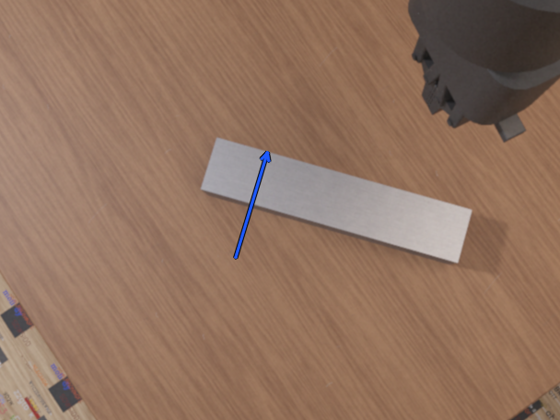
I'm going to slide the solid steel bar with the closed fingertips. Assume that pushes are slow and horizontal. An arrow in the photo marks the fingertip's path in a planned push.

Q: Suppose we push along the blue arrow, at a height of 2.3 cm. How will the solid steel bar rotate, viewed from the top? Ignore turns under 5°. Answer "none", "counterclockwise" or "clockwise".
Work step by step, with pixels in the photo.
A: The push goes from (235, 257) to (267, 152).
In the photo, it goes mostly up.
The center of mass is at (335, 202).
The push's line passes left of the center of mass.
Pushing up, left of the center of mass, turns it clockwise.
Answer: clockwise
